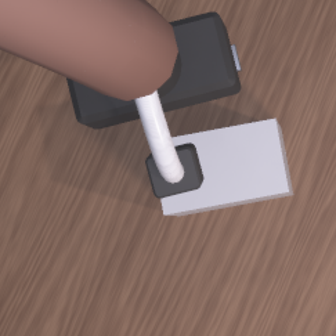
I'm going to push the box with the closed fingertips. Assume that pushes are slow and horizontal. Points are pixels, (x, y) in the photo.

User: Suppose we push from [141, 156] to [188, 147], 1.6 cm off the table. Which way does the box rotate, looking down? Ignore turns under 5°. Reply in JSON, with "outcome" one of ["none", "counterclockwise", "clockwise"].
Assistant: {"outcome": "clockwise"}

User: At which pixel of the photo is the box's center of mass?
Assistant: [225, 169]

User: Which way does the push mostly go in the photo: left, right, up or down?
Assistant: right
